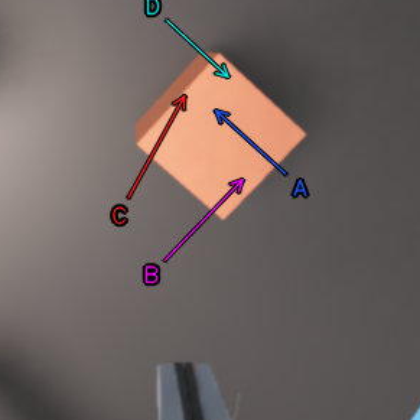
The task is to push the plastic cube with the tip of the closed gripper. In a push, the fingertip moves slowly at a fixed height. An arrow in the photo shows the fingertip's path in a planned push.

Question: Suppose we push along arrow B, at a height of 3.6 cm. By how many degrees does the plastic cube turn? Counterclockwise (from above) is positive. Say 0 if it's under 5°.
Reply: 29
